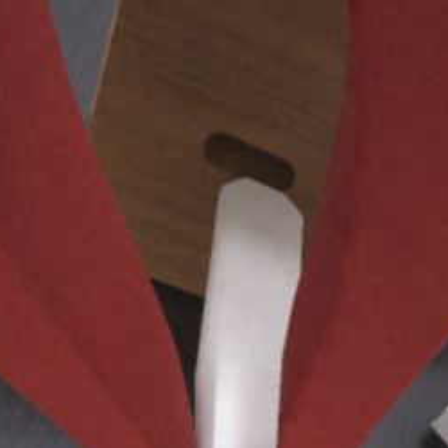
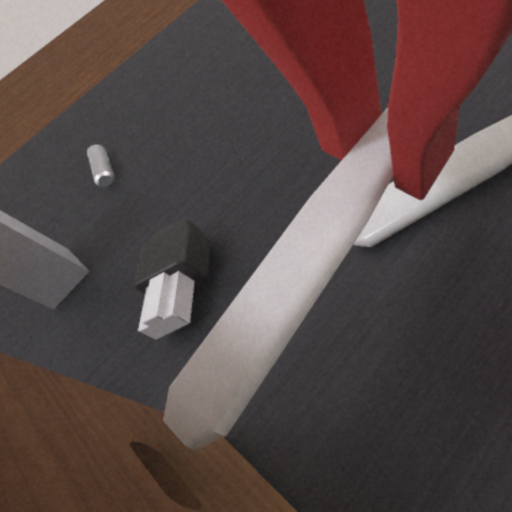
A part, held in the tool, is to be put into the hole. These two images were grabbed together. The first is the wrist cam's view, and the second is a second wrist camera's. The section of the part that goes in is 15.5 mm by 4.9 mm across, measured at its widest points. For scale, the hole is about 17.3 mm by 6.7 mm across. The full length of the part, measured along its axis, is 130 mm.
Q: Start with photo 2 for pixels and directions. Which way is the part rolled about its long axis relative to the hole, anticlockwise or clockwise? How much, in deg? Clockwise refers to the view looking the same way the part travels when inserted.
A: Clockwise, 0.5 degrees
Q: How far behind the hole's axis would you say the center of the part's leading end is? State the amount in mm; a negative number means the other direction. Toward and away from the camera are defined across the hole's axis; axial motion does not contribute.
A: 3.3
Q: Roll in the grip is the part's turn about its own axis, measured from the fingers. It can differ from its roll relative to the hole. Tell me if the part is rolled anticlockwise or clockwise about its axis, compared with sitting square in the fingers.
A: Clockwise
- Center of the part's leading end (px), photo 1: (262, 192)
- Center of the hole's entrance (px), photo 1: (249, 163)
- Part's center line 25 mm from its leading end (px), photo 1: (253, 294)
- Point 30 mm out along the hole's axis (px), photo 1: (236, 284)
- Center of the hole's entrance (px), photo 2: (164, 473)
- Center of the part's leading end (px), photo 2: (179, 434)
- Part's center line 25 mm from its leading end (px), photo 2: (276, 296)
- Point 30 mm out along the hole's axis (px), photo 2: (286, 297)
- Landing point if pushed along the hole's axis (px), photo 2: (160, 462)
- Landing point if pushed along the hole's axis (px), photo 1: (264, 176)
